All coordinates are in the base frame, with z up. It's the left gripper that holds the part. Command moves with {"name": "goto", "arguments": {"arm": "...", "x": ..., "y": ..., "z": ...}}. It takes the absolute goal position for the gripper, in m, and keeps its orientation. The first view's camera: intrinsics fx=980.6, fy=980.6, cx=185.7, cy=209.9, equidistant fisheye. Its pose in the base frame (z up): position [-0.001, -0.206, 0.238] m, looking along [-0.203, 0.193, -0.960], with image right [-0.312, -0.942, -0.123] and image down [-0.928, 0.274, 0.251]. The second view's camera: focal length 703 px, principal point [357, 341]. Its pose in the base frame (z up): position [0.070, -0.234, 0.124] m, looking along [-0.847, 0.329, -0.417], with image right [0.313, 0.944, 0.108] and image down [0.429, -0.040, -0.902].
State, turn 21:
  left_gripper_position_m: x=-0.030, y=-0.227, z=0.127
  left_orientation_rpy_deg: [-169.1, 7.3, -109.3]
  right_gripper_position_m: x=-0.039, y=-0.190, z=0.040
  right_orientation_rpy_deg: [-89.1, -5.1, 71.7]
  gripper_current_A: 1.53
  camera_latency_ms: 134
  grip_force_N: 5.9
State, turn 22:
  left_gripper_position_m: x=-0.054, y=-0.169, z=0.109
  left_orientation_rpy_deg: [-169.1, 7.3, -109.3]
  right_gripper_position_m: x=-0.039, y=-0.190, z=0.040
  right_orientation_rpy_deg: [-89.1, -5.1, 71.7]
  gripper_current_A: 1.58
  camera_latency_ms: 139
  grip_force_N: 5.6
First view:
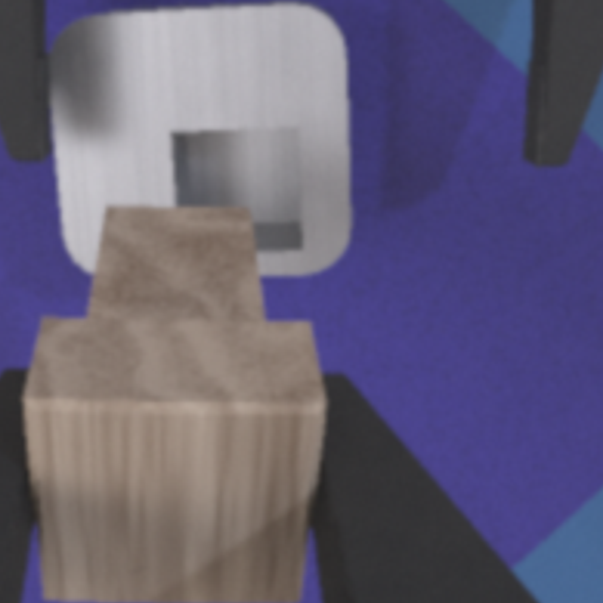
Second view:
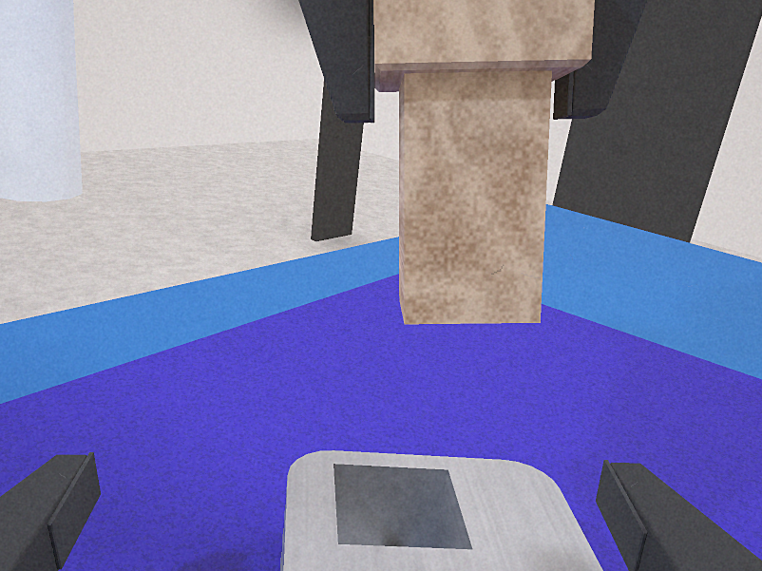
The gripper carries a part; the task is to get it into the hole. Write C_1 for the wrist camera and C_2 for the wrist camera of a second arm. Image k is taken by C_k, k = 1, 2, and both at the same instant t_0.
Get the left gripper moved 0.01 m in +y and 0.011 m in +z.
{"name": "goto", "arguments": {"arm": "left", "x": -0.054, "y": -0.159, "z": 0.120}}

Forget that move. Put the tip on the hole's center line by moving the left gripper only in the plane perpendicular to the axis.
{"name": "goto", "arguments": {"arm": "left", "x": -0.053, "y": -0.177, "z": 0.109}}
